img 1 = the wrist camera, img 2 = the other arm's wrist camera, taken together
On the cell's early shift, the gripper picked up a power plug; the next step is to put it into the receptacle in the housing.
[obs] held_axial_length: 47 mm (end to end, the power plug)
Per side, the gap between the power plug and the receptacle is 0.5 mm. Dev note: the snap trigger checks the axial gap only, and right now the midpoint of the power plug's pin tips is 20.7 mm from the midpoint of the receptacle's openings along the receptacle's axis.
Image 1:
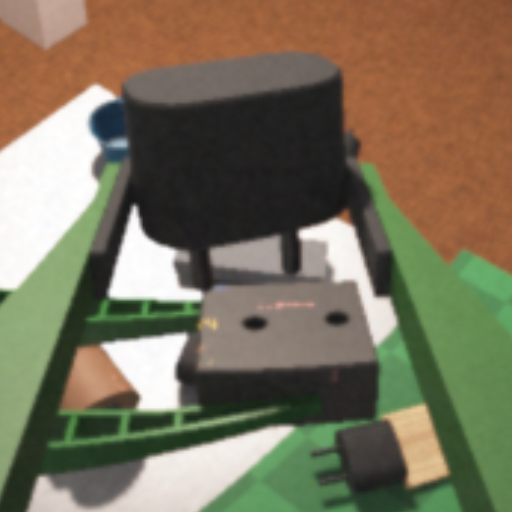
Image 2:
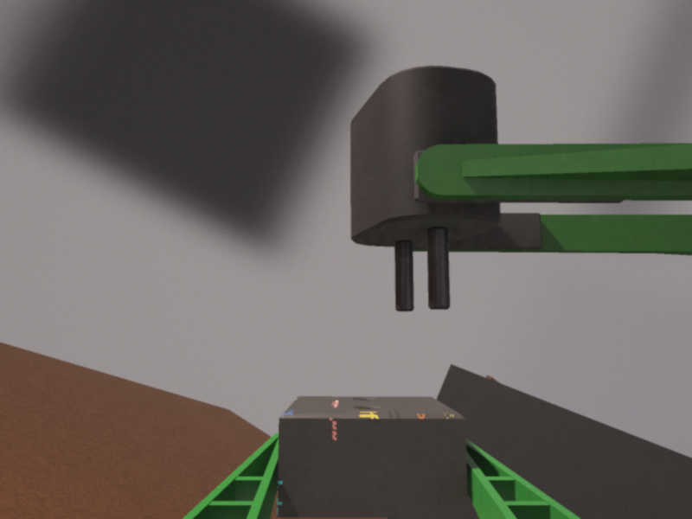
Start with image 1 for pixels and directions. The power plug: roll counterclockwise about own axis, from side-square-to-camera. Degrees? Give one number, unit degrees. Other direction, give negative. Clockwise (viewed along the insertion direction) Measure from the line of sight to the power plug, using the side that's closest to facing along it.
13.6
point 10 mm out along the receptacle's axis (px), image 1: (295, 287)
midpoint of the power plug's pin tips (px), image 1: (248, 280)
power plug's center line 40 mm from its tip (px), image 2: (417, 133)
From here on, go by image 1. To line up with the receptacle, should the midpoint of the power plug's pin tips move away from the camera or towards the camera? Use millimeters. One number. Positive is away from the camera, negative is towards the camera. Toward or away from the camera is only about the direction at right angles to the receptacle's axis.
12
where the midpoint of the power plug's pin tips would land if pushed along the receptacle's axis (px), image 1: (251, 352)
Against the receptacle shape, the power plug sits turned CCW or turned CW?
CCW
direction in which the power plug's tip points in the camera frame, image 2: [0.00, 0.99, -0.12]
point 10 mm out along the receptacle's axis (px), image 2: (365, 358)
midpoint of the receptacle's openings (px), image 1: (296, 321)
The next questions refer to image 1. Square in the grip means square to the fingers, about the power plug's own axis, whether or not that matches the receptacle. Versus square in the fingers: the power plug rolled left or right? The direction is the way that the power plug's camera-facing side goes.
right
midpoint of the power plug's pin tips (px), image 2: (420, 310)
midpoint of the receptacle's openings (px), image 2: (365, 402)
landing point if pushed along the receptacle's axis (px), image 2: (422, 407)
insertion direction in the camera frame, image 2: [0.00, 0.99, -0.15]
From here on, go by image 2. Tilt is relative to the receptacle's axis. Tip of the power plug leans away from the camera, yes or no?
Yes
